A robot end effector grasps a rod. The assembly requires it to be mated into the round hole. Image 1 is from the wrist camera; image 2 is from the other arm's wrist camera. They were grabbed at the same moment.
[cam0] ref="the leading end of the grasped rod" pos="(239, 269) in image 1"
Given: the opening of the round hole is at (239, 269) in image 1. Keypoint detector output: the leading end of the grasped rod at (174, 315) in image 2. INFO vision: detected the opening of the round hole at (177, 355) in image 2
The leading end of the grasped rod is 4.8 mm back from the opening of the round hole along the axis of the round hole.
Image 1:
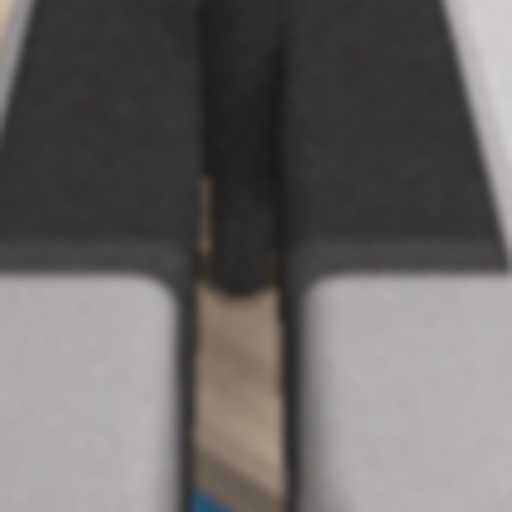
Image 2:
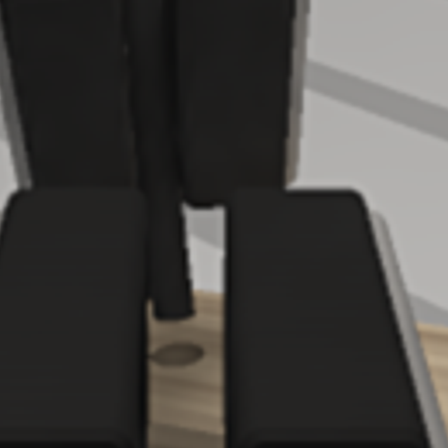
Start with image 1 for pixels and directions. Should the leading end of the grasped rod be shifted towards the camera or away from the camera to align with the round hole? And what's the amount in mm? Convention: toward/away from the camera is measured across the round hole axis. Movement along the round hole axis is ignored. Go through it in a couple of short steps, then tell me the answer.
Image 1: tip at (239, 269), round hole at (239, 269)
Image 2: tip at (174, 315), round hole at (177, 355)
Let g be the gap along the axis, d the offset away from image 1's camera, and s the offset to the right in image 1
s ≈ 0.0 mm
In image 1 it looks 0.0 mm out along the axis: 0.28 g + 0.96 d = 0.0
In image 2 it looks 3.7 mm out along the axis: 0.89 g + 0.45 d + 0.01 s = 3.7
Solving: g = 4.9 mm, d = -1.4 mm
=> 1.4 mm away
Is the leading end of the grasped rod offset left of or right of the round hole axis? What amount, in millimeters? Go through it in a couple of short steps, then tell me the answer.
Tip at (239, 269), round hole at (239, 269)
Gap along the axis ≈ 4.8 mm
Pushed straight in, it lands at (240, 290)
Its miss has a component of 0.7 px right
Scale that way ≈ 15.43 px/mm
Offset = 0.7 / 15.43 = 0.0 mm
=> 0.0 mm
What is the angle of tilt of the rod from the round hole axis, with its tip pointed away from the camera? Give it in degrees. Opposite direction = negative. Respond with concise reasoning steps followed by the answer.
If it were straight, the rod would be seen about 16° from end-on
It's seen about 24° from end-on
Its back end leans 24 - 16 = 8° away from the camera, so its tip points towards the camera
=> -8
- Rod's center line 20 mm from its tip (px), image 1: (238, 121)
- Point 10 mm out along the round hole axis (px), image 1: (239, 224)
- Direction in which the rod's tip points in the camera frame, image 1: [0.00, 0.51, 0.86]
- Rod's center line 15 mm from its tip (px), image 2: (156, 161)
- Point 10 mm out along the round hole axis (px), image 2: (167, 259)
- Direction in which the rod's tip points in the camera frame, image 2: [0.10, 0.96, 0.25]
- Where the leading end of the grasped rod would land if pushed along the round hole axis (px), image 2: (178, 361)
